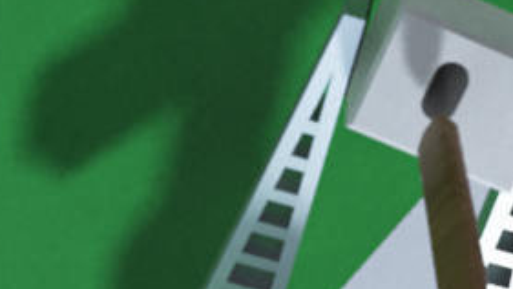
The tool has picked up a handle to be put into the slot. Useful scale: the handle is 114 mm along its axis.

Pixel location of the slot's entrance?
x=445, y=91

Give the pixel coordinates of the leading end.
x=435, y=126

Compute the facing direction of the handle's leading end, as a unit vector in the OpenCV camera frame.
[-0.06, -0.62, 0.79]

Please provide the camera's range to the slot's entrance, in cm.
20.5 cm

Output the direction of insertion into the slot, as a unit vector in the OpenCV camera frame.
[0.00, -0.35, 0.94]

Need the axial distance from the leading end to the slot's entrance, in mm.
6.1

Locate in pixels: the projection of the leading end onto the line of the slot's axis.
x=447, y=102

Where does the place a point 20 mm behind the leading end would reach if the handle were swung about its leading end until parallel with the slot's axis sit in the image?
x=441, y=167

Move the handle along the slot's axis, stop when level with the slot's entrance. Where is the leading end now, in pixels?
x=433, y=115

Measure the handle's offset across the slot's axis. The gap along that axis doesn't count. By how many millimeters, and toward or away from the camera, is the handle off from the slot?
4.2 mm away from the camera.

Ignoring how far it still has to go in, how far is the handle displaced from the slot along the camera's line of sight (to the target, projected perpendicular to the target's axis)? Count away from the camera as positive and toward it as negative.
+4.2 mm

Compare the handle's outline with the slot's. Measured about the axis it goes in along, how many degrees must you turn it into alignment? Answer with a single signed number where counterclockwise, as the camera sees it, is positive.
+7 degrees

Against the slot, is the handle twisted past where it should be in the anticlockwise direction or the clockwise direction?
clockwise

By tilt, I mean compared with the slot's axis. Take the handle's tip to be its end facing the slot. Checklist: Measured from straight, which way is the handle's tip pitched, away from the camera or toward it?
The tip is pitched 18° toward the camera.

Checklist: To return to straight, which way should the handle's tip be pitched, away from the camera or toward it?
The tip should be pitched 18° away from the camera.

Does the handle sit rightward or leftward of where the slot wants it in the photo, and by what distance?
Leftward, 2.8 mm

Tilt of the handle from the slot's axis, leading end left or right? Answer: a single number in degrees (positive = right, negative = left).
0

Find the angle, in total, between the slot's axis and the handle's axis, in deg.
18
